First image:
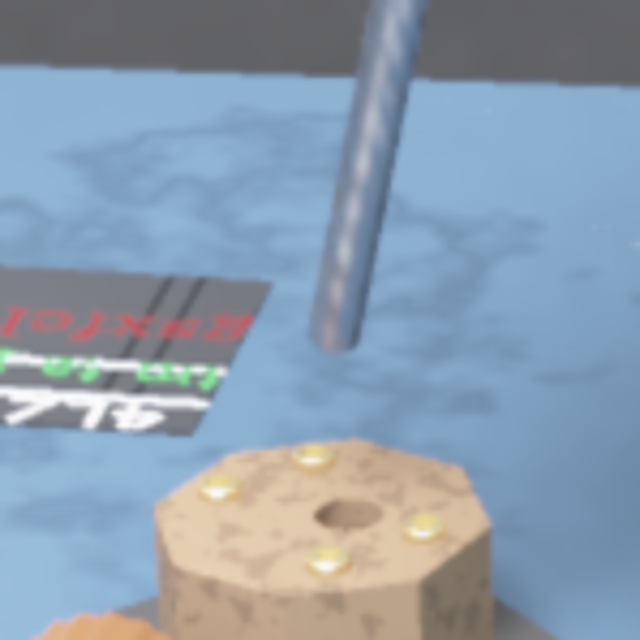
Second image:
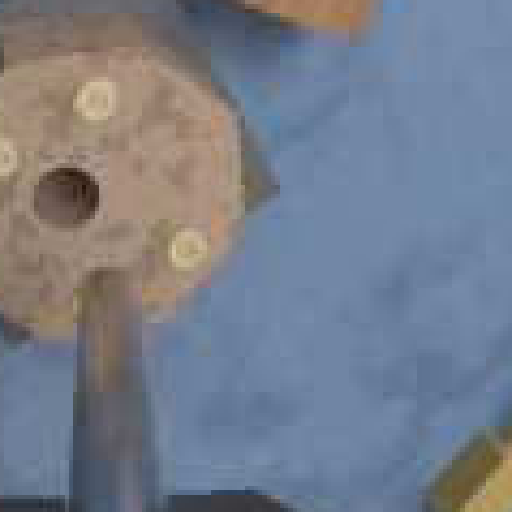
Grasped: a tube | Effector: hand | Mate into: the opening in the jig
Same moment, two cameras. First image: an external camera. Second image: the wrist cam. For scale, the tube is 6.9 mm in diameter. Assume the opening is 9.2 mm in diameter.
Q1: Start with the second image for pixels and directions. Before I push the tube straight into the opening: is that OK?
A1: No. Tilt the tube's back end 5.7° to the right and 14.8° away from the viewer, pivoting on its tip. Move the tube 1.3 mm toward the viewer. Then push it straight in.
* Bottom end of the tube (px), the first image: [333, 337]
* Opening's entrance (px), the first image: [349, 514]
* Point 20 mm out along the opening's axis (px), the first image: [343, 377]
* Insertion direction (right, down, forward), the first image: [-0.03, 0.90, 0.44]
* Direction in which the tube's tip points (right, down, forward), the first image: [-0.24, 0.79, 0.57]
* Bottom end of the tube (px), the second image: [109, 294]
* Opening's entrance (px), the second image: [66, 198]
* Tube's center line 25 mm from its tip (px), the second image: [111, 369]
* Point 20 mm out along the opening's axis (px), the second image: [92, 266]
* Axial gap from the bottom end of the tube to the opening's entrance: 25.3 mm
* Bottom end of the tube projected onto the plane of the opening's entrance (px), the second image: [74, 204]
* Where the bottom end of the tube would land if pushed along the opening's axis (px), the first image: [340, 511]
